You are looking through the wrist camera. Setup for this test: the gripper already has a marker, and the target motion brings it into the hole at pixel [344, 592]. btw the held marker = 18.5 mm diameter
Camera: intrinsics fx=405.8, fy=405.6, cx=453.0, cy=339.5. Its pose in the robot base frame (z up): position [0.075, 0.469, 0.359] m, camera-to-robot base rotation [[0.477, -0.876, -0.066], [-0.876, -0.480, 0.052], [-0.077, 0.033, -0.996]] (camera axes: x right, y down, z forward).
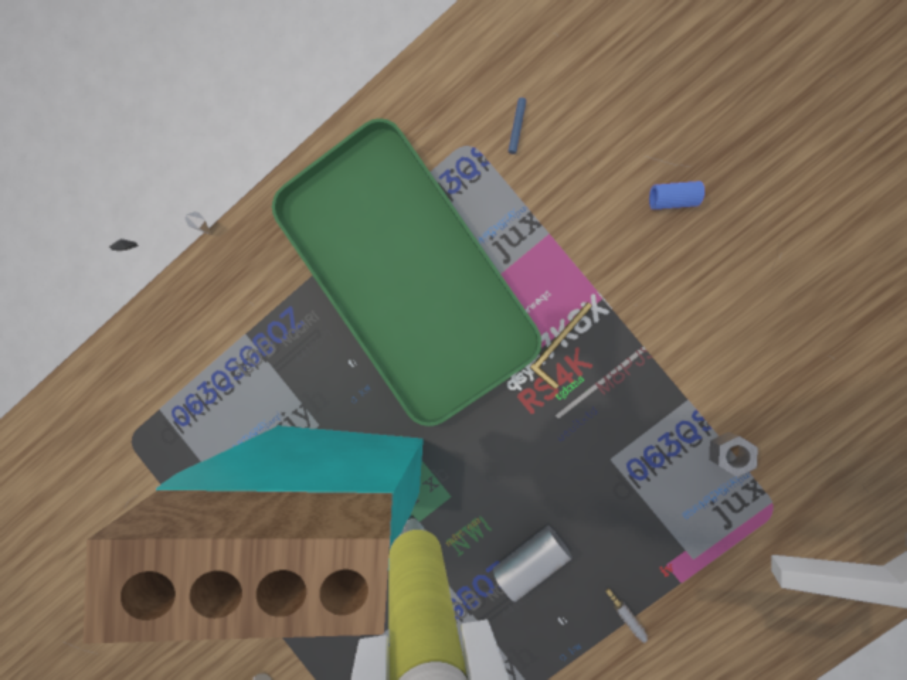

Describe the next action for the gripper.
Tilt the marker's back end 2° nearer to the camera, pivoting on its leading end. Move the marker 25 mm to the left and 35 mm further from the camera. Then guide it straight in.

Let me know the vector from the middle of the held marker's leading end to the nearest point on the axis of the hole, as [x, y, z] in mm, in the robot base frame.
[-42.1, 8.9, 5.4]

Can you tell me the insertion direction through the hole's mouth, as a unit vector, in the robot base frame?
[-0.09, 0.19, -0.98]

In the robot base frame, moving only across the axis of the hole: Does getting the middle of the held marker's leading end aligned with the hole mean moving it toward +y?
yes

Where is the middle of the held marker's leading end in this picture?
(411, 516)

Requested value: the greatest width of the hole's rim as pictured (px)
50 px

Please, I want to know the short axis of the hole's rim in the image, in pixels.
45 px

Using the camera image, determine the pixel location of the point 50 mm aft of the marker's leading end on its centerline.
(420, 602)

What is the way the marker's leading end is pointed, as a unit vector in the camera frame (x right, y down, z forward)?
[-0.15, -0.09, 0.98]

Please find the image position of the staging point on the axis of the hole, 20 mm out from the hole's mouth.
(336, 627)

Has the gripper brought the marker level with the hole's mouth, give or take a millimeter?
no

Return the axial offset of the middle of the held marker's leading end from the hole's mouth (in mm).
4 mm

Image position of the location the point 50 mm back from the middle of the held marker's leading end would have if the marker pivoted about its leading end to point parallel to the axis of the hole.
(416, 596)

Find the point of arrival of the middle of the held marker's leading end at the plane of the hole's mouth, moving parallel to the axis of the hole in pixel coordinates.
(411, 512)

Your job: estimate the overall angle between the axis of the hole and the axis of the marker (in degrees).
3°
